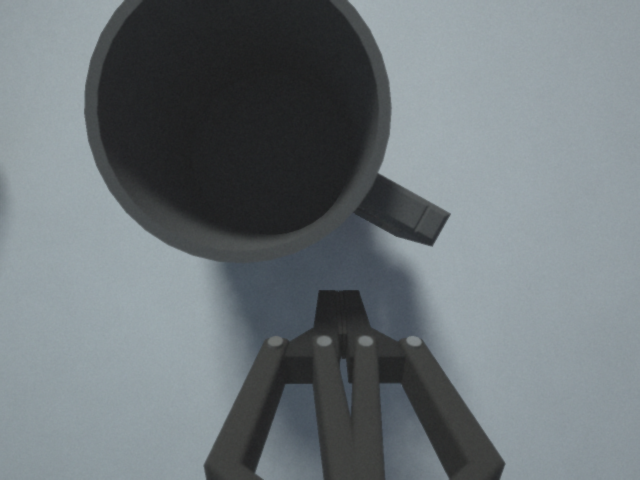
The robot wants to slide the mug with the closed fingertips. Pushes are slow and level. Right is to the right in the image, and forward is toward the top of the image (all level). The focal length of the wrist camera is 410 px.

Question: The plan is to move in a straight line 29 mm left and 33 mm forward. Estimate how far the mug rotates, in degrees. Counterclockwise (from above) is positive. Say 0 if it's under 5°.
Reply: -16
